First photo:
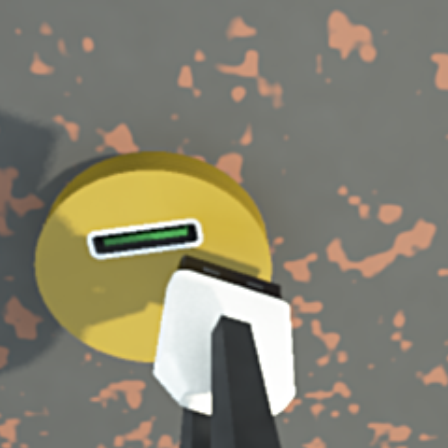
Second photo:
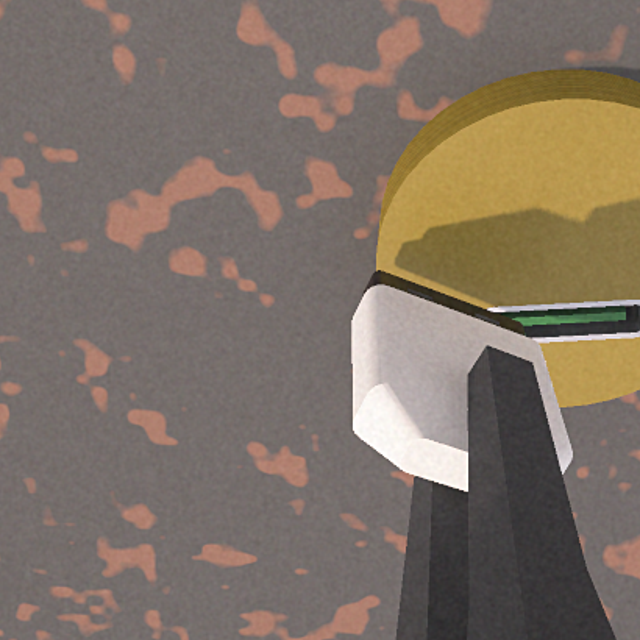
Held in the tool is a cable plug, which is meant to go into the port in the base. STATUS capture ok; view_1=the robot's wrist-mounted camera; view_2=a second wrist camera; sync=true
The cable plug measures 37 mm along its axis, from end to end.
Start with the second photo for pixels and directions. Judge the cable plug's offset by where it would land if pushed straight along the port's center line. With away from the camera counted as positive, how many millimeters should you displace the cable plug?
10.0 mm
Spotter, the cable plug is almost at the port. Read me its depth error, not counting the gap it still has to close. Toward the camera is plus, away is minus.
+10.0 mm
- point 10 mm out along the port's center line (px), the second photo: x=571, y=363
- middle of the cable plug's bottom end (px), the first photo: x=229, y=277
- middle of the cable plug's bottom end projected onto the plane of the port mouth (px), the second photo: x=444, y=282
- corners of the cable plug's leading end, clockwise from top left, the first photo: x=183, y=252, x=282, y=285, x=273, y=299, x=175, y=268
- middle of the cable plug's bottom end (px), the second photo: x=444, y=310
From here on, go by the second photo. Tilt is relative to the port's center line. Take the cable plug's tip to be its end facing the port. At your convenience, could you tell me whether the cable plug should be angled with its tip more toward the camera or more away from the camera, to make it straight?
Toward
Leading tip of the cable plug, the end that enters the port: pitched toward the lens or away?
Away
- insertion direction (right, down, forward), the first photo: [-0.04, -0.50, 0.87]
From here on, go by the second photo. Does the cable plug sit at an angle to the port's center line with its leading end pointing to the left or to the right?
left
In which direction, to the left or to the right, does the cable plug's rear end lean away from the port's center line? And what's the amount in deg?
right, 5°
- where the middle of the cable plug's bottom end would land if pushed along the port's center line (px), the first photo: x=228, y=260
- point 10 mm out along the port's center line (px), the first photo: x=142, y=263
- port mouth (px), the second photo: x=564, y=322
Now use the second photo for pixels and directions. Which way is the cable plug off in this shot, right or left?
It's off to the left.
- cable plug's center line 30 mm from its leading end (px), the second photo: x=464, y=436
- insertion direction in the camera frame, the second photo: [-0.04, -0.50, 0.87]
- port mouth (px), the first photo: x=145, y=239
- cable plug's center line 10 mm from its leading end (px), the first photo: x=228, y=307
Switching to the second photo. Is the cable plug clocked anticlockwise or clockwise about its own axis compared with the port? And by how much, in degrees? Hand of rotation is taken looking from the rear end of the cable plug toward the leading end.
clockwise, 30°
